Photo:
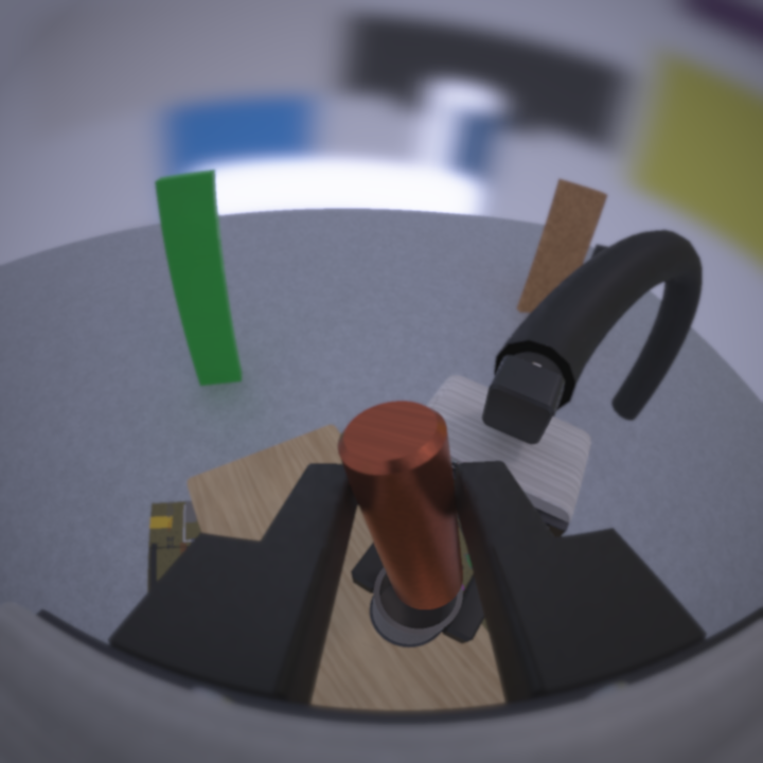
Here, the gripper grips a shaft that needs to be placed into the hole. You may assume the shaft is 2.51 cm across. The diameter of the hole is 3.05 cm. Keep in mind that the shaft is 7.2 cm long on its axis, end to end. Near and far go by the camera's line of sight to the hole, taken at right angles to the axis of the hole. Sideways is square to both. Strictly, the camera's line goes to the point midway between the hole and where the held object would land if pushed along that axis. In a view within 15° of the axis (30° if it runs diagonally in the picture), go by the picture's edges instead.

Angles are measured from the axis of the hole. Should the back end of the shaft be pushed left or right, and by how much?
Right, 18.0°
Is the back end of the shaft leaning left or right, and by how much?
Left, 18.0°
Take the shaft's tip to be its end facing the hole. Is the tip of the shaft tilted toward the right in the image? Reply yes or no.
yes
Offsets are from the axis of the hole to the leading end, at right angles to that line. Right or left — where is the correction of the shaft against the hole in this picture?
Left
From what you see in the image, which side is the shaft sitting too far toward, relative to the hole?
The right
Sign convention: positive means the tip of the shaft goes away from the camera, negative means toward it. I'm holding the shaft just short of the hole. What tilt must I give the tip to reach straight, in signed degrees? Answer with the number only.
3.3
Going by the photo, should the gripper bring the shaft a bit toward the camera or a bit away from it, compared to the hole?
A bit toward the camera, 1.7 mm.
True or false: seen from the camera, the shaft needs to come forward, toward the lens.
True
